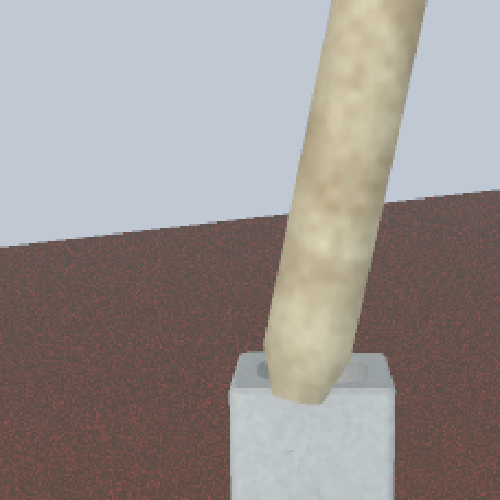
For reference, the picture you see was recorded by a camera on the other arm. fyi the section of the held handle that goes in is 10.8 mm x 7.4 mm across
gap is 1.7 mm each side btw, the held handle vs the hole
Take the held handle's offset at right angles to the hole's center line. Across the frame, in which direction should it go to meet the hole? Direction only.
right

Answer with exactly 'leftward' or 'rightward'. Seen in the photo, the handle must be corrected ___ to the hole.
rightward

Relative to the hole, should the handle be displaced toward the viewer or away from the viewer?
Away from the viewer

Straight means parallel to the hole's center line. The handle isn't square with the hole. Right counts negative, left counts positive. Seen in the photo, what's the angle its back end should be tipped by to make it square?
12°

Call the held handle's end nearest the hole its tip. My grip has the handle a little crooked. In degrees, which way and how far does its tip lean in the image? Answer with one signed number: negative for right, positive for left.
12°

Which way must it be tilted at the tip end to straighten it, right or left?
right
